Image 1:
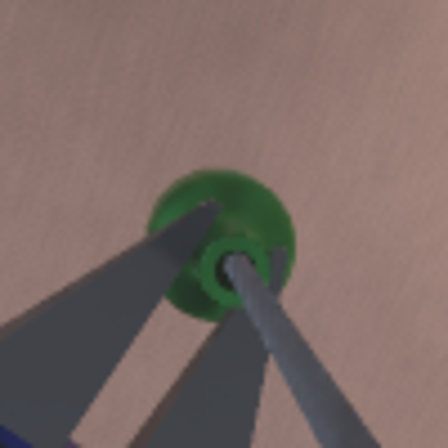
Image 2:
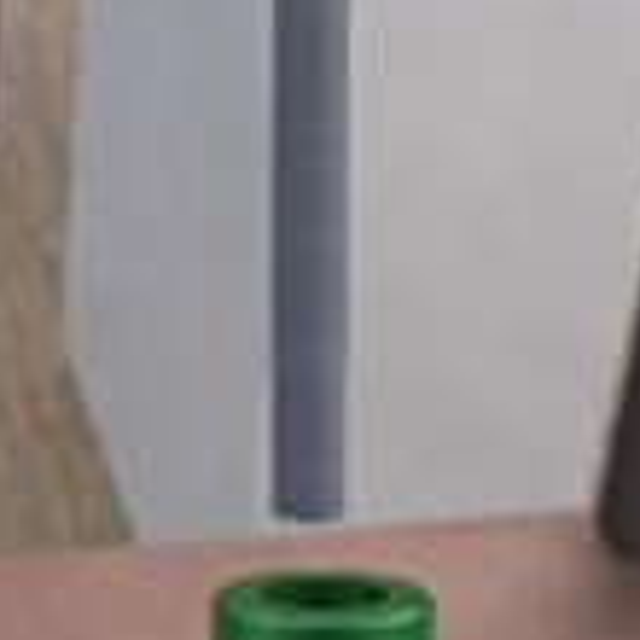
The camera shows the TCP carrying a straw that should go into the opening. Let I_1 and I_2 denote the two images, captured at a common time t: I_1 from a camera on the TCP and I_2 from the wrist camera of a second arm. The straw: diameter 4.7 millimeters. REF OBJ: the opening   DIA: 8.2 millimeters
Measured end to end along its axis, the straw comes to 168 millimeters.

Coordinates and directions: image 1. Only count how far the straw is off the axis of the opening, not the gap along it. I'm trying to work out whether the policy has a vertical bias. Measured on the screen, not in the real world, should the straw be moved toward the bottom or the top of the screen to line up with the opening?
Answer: Bottom
